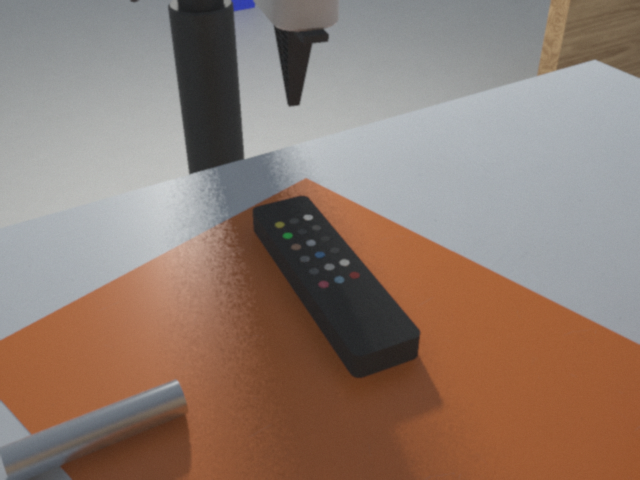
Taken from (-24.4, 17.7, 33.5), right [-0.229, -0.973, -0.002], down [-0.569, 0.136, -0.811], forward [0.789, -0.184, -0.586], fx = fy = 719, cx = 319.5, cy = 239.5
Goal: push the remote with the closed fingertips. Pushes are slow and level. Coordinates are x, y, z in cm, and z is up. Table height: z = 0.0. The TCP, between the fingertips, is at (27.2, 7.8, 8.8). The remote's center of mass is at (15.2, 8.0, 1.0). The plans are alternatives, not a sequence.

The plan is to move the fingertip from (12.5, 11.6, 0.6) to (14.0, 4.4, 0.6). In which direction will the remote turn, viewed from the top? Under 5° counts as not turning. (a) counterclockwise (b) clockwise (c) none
a

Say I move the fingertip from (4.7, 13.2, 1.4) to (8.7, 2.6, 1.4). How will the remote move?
It slides, and turns counterclockwise by about 30° (seen from above).

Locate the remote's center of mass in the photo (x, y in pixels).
(326, 274)

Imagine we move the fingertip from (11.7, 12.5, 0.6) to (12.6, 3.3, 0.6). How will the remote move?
It slides, and turns counterclockwise by about 40° (seen from above).

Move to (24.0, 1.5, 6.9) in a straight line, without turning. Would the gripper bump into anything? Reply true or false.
false

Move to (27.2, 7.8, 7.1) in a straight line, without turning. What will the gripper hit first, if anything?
Nothing

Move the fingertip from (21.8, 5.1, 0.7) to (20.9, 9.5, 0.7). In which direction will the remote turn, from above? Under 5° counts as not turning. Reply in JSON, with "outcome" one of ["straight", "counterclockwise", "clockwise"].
{"outcome": "counterclockwise"}

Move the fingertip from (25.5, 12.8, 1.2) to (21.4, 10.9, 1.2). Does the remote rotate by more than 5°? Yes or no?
No

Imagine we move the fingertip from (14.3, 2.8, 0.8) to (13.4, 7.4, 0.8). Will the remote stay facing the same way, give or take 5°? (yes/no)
no

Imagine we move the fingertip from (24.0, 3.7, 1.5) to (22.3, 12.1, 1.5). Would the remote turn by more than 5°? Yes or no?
Yes

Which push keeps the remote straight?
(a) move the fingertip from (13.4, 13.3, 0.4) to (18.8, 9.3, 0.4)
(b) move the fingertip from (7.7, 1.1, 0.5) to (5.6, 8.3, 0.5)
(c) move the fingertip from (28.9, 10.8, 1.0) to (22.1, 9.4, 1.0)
(c)
